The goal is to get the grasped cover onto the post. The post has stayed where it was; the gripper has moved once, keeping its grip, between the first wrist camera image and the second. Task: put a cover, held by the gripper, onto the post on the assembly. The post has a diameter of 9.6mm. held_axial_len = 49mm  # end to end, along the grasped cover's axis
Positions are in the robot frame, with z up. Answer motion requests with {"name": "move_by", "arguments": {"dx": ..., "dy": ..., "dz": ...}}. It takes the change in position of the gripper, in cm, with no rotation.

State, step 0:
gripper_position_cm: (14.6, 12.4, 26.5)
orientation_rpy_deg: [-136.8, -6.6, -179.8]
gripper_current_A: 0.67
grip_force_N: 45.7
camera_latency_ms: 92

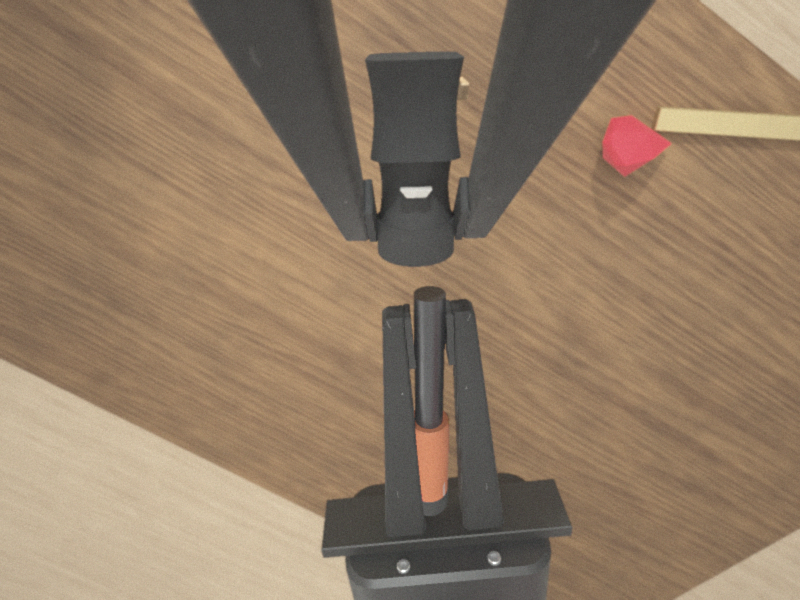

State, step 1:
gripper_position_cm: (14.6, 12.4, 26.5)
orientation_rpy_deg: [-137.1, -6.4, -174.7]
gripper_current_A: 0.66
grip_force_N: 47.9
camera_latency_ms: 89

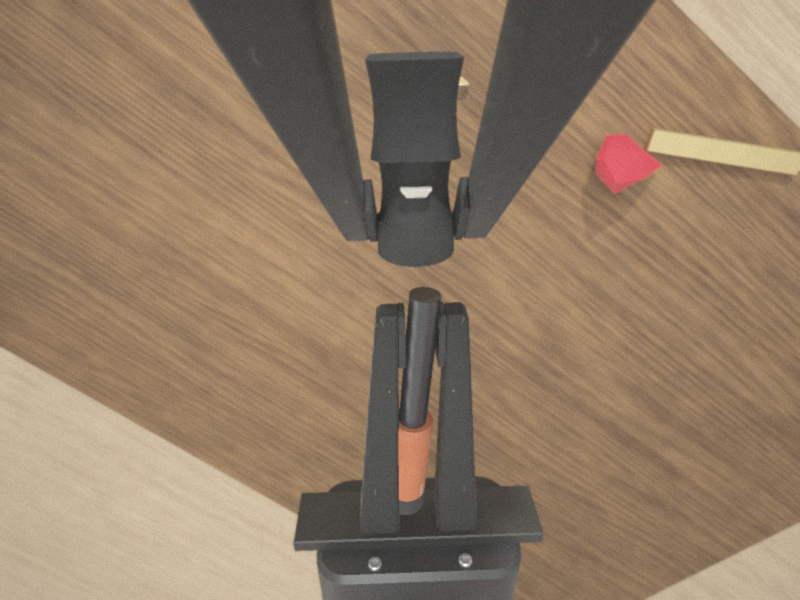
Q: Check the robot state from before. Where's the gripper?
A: (14.6, 12.4, 26.5)
